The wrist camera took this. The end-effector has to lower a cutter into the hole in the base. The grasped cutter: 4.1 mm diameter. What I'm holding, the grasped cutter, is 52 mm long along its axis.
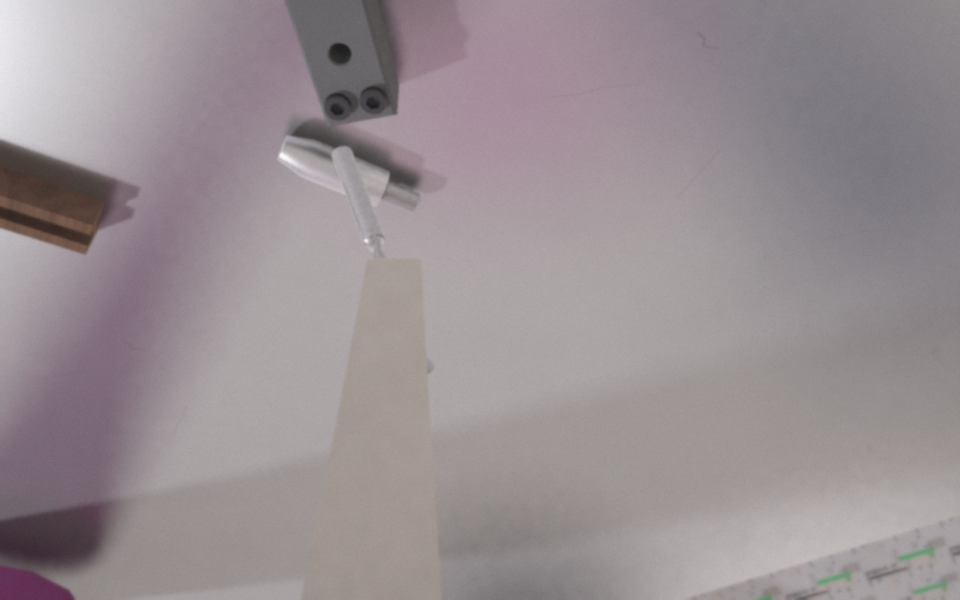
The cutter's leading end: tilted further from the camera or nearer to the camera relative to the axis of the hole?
nearer
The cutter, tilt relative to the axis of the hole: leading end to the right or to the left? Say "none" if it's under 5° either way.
left
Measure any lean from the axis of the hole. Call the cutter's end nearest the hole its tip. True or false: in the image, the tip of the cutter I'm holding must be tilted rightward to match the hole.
True
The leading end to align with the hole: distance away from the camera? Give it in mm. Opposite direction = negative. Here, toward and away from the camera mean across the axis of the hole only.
-5
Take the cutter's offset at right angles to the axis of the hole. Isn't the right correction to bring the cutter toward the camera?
Yes
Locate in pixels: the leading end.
[341, 152]
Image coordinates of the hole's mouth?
[340, 54]
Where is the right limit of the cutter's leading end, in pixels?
[349, 151]
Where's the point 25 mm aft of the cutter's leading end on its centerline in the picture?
[377, 248]
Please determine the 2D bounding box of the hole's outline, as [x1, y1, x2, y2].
[329, 43, 351, 64]
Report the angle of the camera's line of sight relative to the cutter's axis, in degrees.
48°
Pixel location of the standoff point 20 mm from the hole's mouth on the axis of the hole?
[332, 97]
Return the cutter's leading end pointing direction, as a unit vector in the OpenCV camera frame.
[-0.35, -0.81, 0.47]
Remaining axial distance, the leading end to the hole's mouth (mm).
32 mm
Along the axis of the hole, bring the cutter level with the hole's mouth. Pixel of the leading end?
[352, 78]
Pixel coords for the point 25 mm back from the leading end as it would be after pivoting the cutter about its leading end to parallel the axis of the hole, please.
[329, 227]
